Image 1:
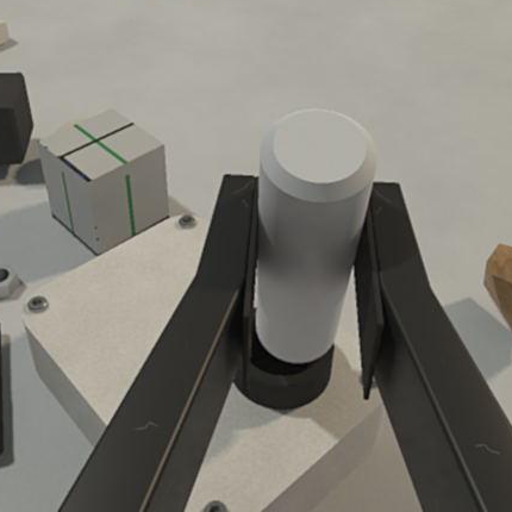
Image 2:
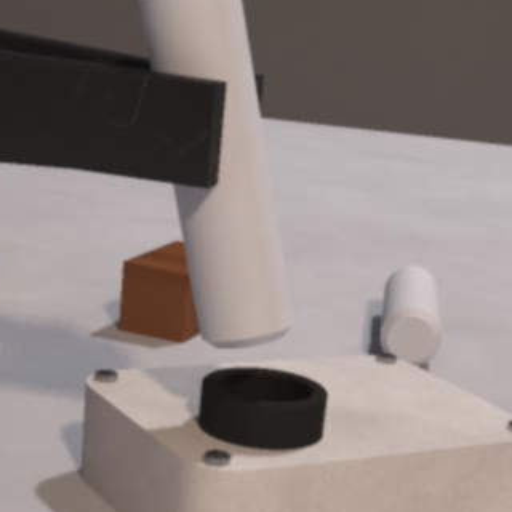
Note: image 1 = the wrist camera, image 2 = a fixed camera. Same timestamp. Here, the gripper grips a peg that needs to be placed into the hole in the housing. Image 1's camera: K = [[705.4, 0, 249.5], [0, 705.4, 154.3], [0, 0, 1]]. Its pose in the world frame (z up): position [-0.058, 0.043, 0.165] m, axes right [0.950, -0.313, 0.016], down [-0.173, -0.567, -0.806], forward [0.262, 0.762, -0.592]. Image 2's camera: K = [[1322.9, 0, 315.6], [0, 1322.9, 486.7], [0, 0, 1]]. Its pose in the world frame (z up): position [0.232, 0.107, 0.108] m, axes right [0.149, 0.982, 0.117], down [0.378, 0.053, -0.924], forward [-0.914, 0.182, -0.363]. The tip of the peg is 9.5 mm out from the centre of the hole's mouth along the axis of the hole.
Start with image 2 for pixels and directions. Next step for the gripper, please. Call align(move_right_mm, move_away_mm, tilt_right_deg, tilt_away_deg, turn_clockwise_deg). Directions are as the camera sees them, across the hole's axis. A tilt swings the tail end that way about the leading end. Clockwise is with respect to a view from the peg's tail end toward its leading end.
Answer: align(4.0, 2.0, 16, -4, 0)
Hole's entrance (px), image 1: (281, 341)
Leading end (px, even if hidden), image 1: (296, 327)
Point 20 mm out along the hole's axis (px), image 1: (285, 282)
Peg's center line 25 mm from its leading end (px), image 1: (302, 274)
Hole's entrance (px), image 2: (265, 385)
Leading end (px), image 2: (249, 339)
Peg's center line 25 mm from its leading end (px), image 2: (226, 209)
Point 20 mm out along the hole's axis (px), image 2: (276, 286)
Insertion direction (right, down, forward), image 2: [-0.12, 0.92, 0.36]
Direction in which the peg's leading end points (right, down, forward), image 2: [0.15, 0.94, 0.31]
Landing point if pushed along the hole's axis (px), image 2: (244, 386)
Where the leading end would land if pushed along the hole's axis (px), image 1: (293, 354)
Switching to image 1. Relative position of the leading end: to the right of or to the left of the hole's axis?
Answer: Right
